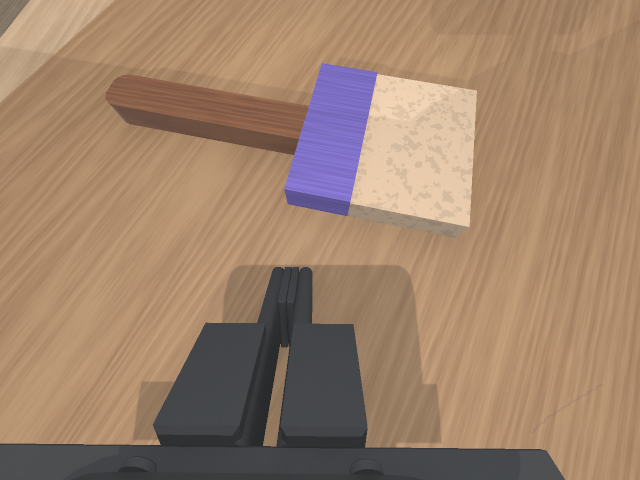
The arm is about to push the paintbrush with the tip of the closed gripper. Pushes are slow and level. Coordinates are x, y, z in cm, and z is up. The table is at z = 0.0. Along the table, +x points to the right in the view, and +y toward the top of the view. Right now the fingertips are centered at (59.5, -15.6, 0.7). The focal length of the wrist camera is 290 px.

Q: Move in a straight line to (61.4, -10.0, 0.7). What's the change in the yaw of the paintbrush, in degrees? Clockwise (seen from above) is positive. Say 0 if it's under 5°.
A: -14
